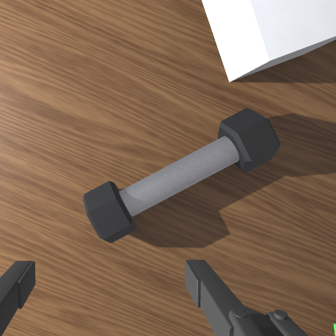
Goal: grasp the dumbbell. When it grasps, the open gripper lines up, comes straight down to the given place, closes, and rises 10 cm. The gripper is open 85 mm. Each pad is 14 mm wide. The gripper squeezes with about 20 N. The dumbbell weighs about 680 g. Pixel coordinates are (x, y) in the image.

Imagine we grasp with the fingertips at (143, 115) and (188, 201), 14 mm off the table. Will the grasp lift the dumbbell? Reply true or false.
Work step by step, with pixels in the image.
Way in: clear.
The fingers overlap it by 19 mm from their tips.
Width at the pads: 23 mm
Once gripped, the pads press on it head-on.
Weight: about 680 g
Center of mass: (177, 176), 1 mm horizontally from the middle of where it's gripped
The pads can hold that.
Answer: true
